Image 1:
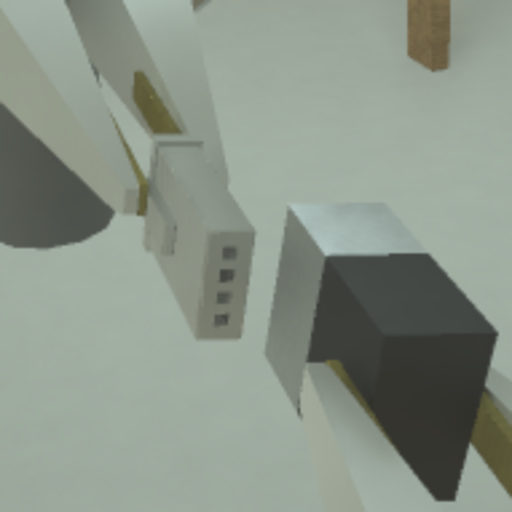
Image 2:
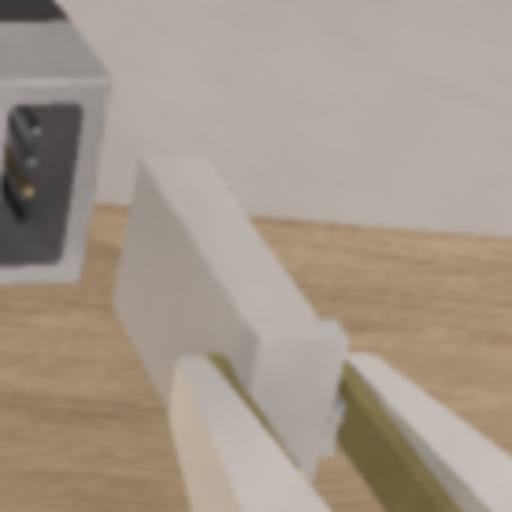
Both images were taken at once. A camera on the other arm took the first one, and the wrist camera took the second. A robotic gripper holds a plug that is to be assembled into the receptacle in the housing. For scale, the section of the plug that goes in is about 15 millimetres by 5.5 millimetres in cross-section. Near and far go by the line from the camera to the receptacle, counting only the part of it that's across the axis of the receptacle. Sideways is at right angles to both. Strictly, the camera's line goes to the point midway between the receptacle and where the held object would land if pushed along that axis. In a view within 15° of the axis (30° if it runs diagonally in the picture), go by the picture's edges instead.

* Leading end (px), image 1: (225, 287)
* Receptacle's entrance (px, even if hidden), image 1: (321, 278)
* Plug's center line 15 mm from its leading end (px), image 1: (188, 222)
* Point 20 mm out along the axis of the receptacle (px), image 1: (259, 190)
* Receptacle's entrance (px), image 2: (36, 186)
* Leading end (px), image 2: (157, 232)
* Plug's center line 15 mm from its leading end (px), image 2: (230, 351)
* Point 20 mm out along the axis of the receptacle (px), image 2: (122, 336)
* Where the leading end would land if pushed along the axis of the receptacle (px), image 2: (144, 213)
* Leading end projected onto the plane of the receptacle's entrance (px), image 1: (233, 301)

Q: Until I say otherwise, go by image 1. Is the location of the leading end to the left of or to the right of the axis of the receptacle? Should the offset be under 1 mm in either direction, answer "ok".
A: Left

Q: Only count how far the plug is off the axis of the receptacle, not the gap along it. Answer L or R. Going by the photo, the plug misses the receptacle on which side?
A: L

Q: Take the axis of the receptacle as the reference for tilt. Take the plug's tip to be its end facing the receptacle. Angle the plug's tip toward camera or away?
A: away

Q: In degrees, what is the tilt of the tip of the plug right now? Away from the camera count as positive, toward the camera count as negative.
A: -1.8°

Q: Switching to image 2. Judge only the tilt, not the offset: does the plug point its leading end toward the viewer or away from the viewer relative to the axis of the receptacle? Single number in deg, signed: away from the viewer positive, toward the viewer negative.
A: -1.0

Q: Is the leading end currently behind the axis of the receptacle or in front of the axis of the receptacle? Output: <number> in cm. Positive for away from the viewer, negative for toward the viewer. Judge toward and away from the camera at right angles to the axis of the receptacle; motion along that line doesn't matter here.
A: 0.8
